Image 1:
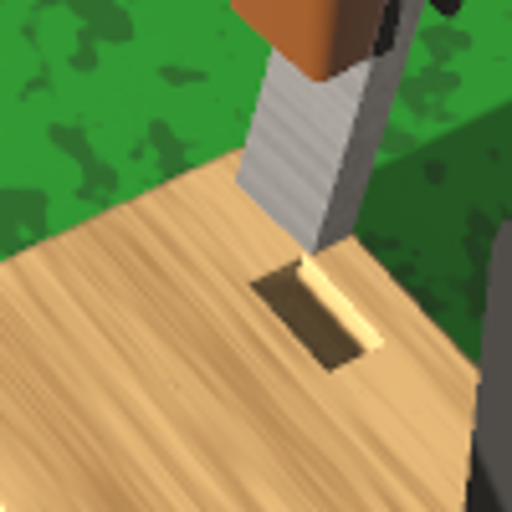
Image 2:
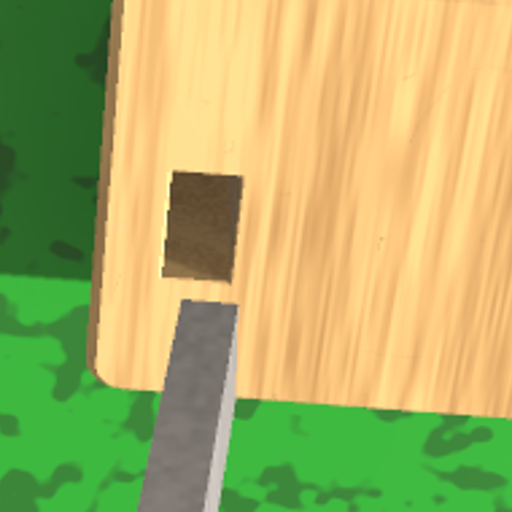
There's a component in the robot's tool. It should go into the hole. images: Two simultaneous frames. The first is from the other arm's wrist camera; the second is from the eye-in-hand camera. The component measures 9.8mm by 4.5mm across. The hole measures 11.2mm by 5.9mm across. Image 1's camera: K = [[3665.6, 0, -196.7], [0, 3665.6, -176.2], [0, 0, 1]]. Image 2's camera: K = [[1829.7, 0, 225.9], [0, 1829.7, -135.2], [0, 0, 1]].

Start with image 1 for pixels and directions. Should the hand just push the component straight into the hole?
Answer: No. Tilt the component's back end 4.0° left and 4.7° towards the camera, pivoting on its tip. Roll it 4.2° clockwise, as seen from its back end. Shift the component 3.6 mm right and 1.8 mm towards the camera. Then push it straight in.

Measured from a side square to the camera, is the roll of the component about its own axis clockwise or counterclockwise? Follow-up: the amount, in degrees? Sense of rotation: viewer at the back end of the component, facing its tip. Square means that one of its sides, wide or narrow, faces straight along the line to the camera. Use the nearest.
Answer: clockwise, 35.8°
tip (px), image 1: (292, 209)
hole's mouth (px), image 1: (315, 312)
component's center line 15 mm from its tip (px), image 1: (329, 84)
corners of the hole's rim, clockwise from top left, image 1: (249, 282), (303, 255), (383, 343), (328, 371)
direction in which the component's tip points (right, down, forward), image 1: [-0.12, 0.75, 0.65]
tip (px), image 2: (209, 349)
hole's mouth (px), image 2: (201, 228)
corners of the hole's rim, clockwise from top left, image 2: (171, 171), (242, 177), (229, 283), (161, 278)
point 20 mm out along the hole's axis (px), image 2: (195, 394)
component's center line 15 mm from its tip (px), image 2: (183, 487)
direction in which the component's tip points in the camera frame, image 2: [0.11, -0.43, 0.89]
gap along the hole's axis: 10.5 mm
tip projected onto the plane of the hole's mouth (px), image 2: (211, 266)
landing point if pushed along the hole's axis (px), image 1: (277, 287)

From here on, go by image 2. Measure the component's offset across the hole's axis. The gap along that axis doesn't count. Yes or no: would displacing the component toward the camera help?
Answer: Yes

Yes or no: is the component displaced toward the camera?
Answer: No
